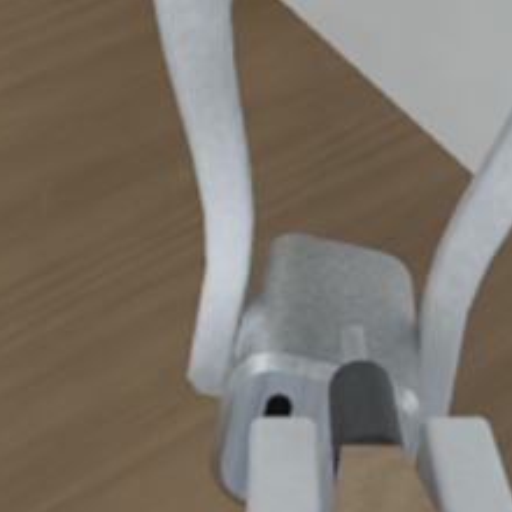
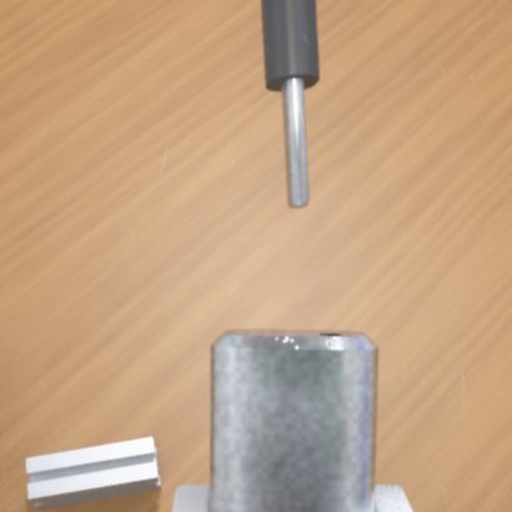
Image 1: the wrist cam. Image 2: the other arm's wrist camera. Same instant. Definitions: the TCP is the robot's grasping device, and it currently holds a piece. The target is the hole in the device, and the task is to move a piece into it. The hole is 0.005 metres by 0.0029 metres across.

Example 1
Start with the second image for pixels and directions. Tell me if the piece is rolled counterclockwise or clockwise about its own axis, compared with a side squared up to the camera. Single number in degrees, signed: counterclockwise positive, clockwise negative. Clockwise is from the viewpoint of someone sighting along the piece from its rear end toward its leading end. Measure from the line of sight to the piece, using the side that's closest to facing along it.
14
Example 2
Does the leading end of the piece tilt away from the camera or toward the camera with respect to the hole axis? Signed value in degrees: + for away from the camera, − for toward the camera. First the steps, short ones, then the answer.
If it were straight, the piece would be seen about 96° from end-on
It's seen about 96° from end-on
Its rear end leans 96 - 96 = 0°
So: 0
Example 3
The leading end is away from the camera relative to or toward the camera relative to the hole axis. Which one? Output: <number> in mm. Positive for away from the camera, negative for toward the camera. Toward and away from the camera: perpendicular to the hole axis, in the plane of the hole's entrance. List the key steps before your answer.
The second image: leading end at (298, 206), hole at (330, 334)
The first image: leading end at (352, 340), hole at (277, 414)
Let g be the gap along the axis, d the offset away from the second image's camera, and s the offset to the right in the second image
s ≈ -4.7 mm
In the second image it looks 15.8 mm out along the axis: 1.0 g + 0.06 d = 15.8
In the first image it looks -9.0 mm out along the axis: 0.4 g + 0.91 d - 0.11 s = -9.0
Solving: g = 16.9 mm, d = -17.9 mm
So: -17.9
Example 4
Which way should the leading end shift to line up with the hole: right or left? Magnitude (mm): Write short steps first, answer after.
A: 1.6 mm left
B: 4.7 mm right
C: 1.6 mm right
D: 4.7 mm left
Leading end at (298, 206), hole at (330, 334)
Gap along the axis ≈ 16.9 mm
Pushed straight in, it lands at (296, 342)
Its miss has a component of 34.0 px left
Scale that way ≈ 7.31 px/mm
Offset = 34.0 / 7.31 = 4.7 mm
So: B
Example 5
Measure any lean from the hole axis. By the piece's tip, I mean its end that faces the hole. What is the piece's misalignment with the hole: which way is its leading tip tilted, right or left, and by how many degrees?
Right, 4 degrees
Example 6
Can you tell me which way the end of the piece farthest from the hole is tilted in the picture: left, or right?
Left
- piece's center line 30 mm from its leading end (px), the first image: (369, 469)
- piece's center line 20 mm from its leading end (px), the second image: (290, 41)
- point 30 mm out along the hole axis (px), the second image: (334, 127)
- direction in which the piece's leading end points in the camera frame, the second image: [0.06, 0.99, 0.08]
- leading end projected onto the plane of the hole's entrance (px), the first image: (354, 290)
